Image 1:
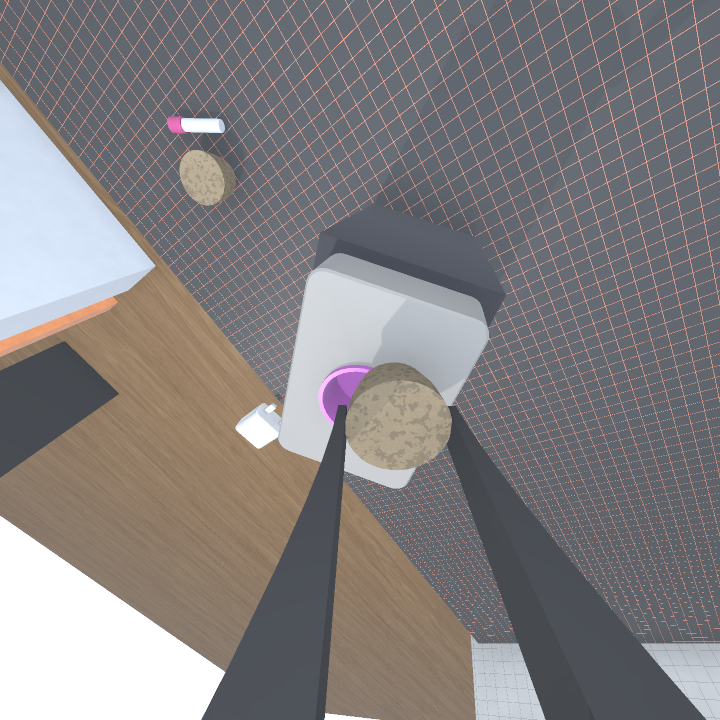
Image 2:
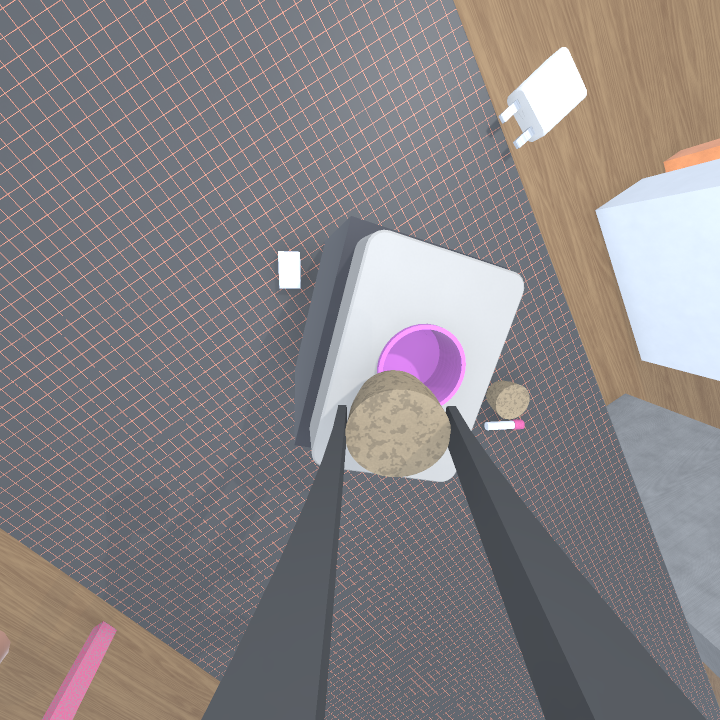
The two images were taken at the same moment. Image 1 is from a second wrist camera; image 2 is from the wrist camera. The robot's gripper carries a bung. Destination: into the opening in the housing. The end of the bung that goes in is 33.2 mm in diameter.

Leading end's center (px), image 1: (392, 395)
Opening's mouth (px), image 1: (360, 405)
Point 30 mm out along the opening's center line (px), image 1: (342, 458)
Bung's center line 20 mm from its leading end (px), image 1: (397, 424)
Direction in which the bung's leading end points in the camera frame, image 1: [0.01, -0.39, 0.92]
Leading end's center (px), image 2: (392, 402)
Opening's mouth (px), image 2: (423, 370)
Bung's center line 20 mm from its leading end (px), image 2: (397, 432)
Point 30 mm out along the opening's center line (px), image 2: (457, 398)
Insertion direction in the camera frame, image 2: [-0.19, -0.27, 0.95]
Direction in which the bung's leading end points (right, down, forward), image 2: [0.01, -0.39, 0.92]
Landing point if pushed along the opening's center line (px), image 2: (389, 397)
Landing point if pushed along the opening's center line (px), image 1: (394, 388)
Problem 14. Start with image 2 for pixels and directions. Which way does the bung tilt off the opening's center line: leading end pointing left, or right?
Right
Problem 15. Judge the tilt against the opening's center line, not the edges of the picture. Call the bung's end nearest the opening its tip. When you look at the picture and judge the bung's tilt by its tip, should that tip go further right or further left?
The tip should go further left.
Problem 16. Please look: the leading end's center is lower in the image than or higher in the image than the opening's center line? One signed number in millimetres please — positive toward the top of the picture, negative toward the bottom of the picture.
-11
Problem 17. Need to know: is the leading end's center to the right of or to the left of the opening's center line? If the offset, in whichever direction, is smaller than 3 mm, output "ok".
Left
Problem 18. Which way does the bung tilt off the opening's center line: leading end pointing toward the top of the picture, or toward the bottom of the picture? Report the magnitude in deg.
Up, 7.5°
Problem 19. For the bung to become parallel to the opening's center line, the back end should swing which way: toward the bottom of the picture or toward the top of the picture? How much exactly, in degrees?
Up, 7.5°
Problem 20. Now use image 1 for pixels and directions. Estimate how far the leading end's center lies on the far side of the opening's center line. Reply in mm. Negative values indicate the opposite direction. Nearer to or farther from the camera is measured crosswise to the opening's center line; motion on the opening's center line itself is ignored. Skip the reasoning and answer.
-13
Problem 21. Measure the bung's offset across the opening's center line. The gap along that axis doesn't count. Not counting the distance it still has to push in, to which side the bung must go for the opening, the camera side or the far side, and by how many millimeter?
To the far side, 13 mm.
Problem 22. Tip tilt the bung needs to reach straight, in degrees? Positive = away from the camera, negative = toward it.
-9.7°
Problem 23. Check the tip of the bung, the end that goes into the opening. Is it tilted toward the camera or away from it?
Away from it
